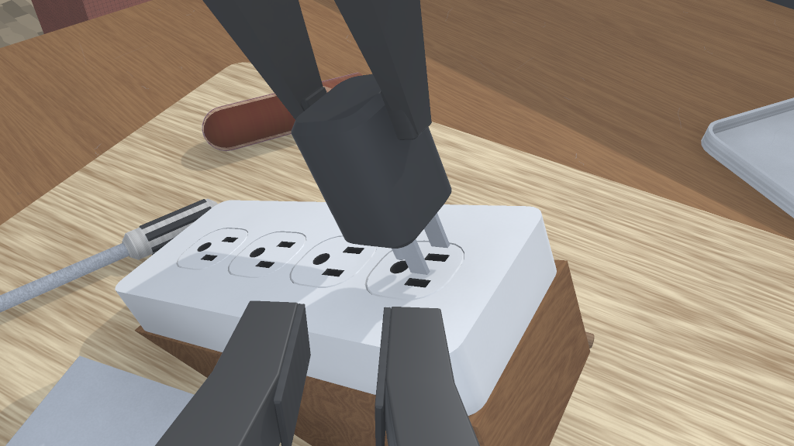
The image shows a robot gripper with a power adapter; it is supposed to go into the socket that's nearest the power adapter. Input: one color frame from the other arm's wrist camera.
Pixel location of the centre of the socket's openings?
(414, 268)

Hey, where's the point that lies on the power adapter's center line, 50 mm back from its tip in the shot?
(356, 118)

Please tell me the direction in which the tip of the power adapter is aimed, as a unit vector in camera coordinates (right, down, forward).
[0.35, 0.79, 0.49]

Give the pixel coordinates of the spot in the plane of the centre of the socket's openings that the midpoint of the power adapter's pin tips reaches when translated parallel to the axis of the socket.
(422, 269)

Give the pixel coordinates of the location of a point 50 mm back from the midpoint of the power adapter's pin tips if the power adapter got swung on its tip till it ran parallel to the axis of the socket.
(360, 115)

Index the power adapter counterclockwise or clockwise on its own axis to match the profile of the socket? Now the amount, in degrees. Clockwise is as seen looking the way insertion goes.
counterclockwise, 2 degrees

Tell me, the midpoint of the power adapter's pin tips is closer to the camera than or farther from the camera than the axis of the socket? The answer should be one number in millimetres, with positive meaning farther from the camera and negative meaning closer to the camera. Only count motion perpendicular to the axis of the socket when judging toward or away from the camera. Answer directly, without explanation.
-2.6

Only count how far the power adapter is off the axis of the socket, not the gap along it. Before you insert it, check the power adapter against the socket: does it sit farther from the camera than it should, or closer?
Closer

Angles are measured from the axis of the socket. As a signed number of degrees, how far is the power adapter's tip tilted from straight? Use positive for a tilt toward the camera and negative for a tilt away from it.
-2°

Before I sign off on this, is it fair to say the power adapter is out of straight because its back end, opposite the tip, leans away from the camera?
No
